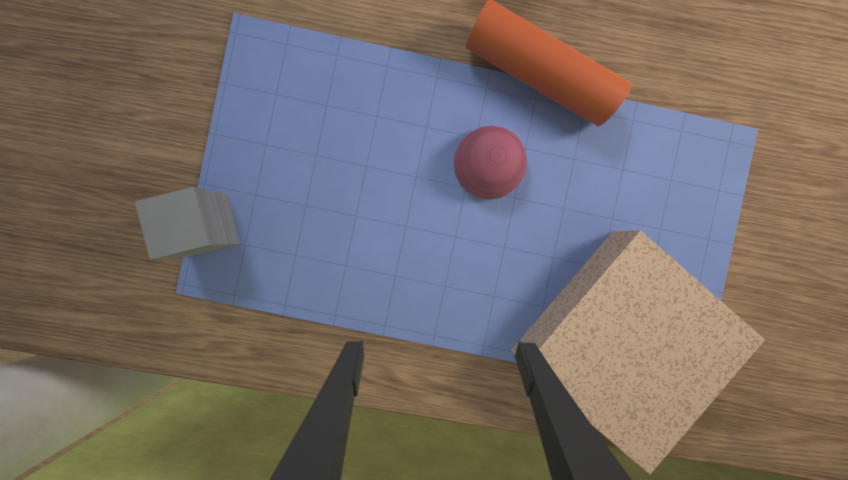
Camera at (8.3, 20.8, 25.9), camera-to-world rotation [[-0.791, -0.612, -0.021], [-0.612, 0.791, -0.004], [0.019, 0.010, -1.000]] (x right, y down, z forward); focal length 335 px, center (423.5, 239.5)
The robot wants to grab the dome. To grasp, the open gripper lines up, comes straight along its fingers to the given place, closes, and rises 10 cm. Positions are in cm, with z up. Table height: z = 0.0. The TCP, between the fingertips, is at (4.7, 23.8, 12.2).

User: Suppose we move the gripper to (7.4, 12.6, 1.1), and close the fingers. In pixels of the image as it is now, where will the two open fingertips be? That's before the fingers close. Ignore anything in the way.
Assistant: (452, 156) and (536, 158)

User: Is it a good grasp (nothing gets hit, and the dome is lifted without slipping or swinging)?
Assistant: Yes
